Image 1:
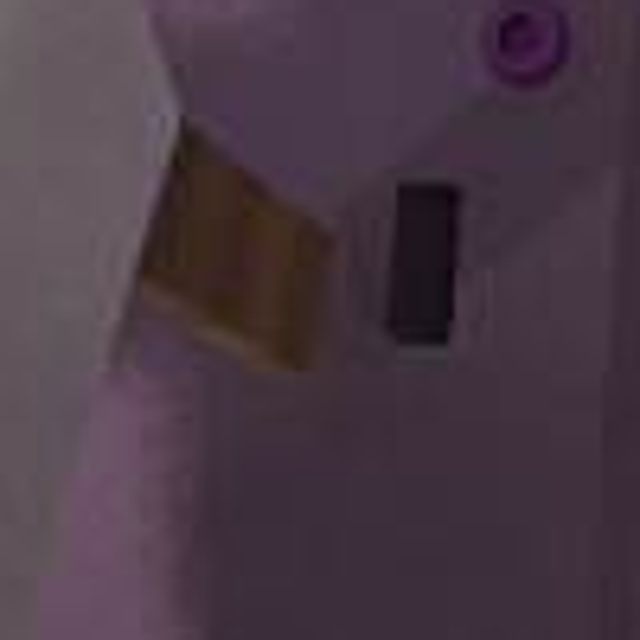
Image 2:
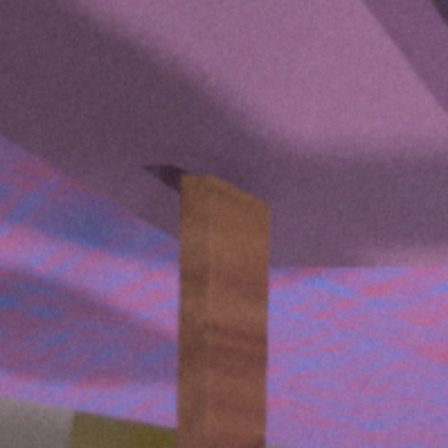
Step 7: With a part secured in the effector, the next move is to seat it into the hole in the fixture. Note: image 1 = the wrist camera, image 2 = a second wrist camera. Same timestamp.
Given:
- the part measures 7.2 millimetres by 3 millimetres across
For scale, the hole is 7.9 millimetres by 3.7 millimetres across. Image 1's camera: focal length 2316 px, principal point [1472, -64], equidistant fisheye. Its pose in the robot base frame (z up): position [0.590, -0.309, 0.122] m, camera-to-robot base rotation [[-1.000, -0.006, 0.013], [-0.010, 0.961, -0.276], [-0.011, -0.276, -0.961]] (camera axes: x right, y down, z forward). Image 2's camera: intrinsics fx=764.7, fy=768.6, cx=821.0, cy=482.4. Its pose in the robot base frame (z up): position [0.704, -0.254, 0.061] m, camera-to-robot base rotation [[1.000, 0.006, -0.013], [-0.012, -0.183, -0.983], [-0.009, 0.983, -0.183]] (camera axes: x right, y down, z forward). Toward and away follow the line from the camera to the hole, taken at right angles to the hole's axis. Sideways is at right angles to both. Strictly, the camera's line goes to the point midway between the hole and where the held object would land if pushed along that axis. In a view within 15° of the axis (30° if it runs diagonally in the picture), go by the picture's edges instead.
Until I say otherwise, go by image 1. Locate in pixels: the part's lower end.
[299, 304]
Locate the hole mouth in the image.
[423, 263]
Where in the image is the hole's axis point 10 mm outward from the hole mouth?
[327, 229]
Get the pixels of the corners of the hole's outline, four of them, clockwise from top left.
[397, 180], [464, 183], [450, 347], [382, 342]
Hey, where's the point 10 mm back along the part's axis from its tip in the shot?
[199, 236]
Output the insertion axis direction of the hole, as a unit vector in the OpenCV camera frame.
[0.01, 0.28, 0.96]
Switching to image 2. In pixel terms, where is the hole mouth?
[192, 189]
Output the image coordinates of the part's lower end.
[227, 191]
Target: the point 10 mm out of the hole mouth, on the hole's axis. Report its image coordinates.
[175, 284]
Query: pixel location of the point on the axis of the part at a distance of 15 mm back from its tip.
[224, 349]
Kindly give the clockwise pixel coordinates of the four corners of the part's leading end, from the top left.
[179, 175], [212, 175], [271, 205], [241, 205]
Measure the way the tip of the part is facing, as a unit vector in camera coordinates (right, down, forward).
[0.01, -1.00, 0.01]
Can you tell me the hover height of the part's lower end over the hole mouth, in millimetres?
1.8
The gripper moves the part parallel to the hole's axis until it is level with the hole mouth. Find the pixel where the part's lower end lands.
[230, 174]
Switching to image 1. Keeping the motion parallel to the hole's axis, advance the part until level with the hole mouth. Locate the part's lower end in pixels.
[316, 308]
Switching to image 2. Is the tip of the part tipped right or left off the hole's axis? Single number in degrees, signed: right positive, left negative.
-6
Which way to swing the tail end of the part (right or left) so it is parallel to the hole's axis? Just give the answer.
left
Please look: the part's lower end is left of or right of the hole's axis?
right
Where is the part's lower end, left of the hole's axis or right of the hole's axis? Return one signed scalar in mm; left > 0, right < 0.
-2.6
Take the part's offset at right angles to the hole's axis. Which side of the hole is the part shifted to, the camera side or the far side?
The camera side, 5.8 mm.
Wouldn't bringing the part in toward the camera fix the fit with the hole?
No
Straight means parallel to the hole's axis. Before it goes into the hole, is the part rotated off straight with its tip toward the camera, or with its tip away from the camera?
It's rotated with its tip toward the camera.
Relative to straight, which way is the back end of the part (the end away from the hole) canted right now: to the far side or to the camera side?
Far side
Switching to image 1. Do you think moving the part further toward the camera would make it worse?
No
